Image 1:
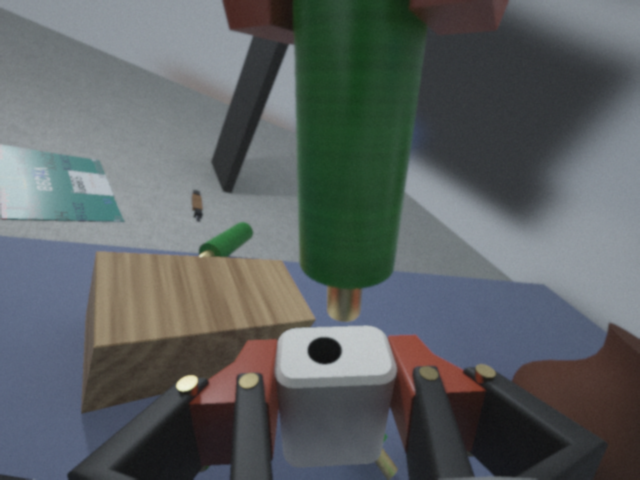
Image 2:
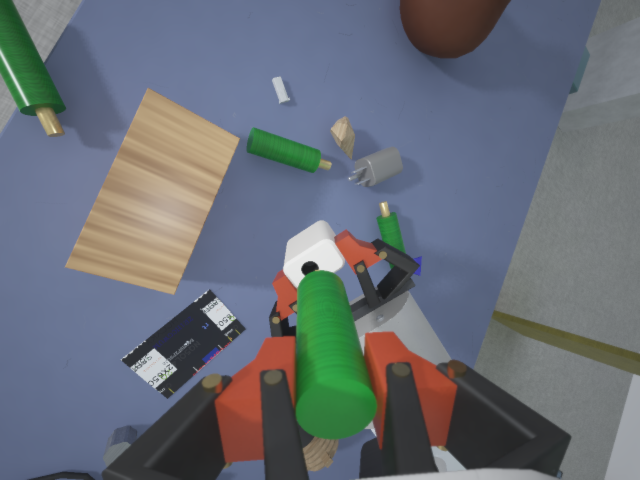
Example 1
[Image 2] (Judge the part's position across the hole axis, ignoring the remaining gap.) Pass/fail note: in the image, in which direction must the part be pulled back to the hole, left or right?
Left

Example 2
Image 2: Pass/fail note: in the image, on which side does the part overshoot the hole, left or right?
Right

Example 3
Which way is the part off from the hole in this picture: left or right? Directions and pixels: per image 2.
right

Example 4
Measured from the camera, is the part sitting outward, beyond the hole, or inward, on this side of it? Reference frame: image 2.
Inward

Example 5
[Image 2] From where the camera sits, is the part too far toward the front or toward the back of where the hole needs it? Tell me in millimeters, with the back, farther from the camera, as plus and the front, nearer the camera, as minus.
-2 mm

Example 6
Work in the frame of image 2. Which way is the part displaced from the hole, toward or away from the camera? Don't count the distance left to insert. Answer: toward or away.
toward
